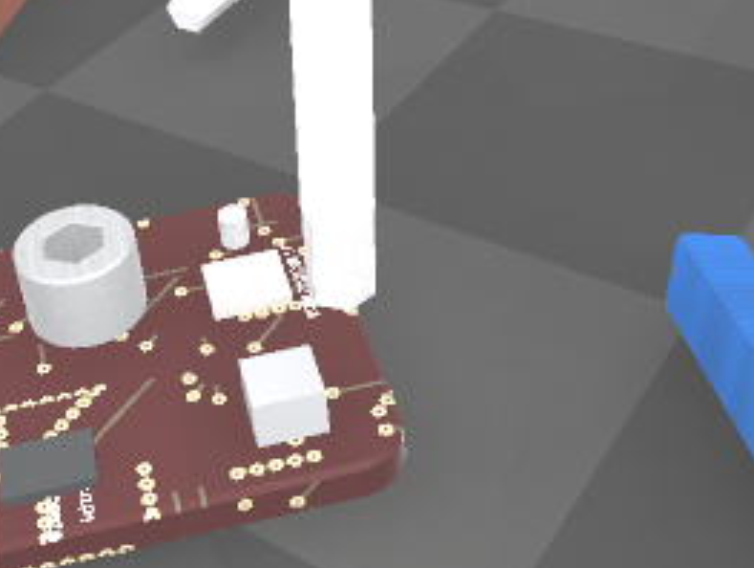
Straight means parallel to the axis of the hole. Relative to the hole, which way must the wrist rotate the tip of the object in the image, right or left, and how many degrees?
Right, 3 degrees
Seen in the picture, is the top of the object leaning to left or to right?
right
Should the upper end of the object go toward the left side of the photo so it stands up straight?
Yes
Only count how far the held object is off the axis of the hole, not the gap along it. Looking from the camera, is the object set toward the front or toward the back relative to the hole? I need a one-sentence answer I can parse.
It is set toward the front.
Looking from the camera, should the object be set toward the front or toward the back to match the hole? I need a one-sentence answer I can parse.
It should be set toward the back.
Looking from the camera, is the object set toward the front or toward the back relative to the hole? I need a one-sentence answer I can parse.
It is set toward the front.
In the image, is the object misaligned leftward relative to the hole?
No
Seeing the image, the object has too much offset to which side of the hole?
The right
